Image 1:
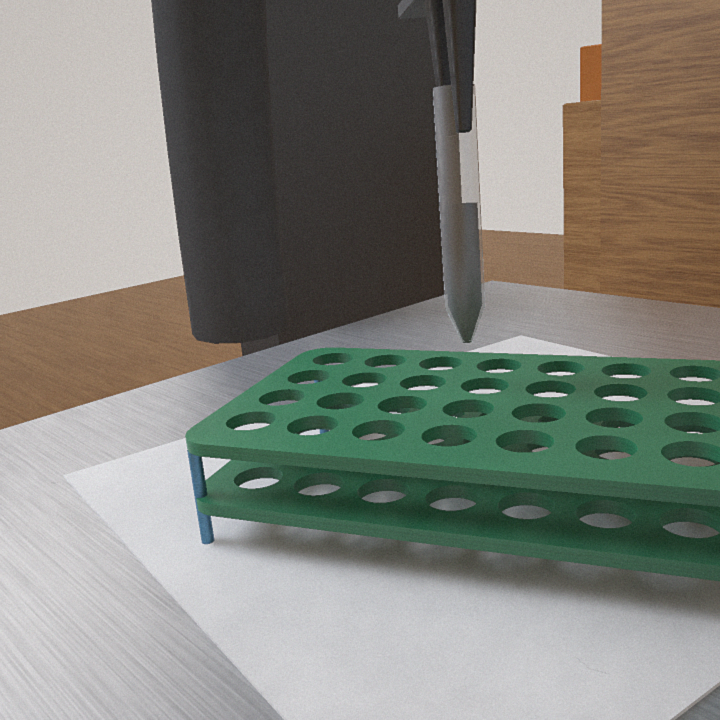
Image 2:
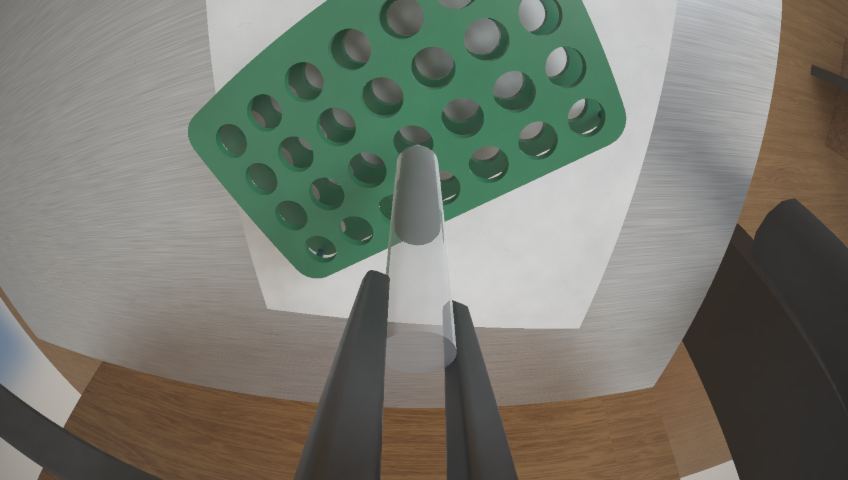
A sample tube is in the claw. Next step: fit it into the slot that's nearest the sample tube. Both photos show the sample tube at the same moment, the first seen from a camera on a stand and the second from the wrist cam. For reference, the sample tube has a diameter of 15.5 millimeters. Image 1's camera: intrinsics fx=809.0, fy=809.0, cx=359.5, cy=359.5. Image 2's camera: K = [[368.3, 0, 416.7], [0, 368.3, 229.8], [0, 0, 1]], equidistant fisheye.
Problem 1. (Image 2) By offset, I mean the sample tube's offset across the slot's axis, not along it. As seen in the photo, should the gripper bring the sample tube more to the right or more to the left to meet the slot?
It should bring it more to the left.
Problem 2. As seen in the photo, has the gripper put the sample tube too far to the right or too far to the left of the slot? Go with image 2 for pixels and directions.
It has put it too far to the right.
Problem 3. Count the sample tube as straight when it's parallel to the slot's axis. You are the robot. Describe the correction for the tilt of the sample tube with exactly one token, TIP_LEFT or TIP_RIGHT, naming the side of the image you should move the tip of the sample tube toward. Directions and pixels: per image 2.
TIP_RIGHT
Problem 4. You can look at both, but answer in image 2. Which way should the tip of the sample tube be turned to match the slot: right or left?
Right
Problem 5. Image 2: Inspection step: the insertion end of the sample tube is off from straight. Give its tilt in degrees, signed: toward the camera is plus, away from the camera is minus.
2°
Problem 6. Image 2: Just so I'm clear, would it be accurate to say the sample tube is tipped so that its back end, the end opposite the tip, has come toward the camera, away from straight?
No
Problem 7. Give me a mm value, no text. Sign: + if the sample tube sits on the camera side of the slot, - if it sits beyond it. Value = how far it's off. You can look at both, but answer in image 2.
5.9
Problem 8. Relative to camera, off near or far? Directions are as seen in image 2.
Near
